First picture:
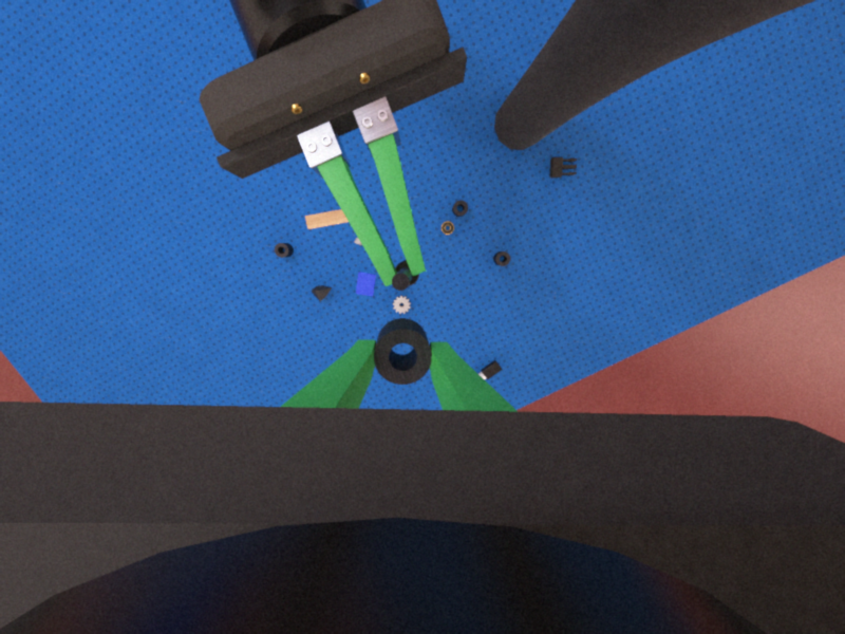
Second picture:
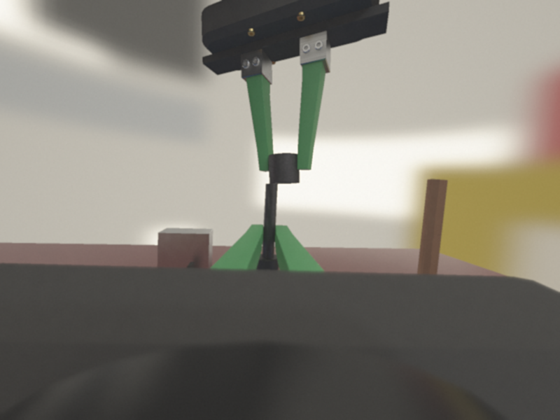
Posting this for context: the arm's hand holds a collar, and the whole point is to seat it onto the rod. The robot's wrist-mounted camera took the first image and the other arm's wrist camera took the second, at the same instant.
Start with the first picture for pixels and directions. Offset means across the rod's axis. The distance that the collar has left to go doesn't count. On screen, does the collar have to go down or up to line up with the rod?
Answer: Up
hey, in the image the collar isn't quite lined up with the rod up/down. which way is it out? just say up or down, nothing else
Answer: down
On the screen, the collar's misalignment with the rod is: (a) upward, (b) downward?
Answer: (b) downward
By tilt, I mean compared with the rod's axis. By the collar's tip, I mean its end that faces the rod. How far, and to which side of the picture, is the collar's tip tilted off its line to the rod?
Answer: 5° to the left
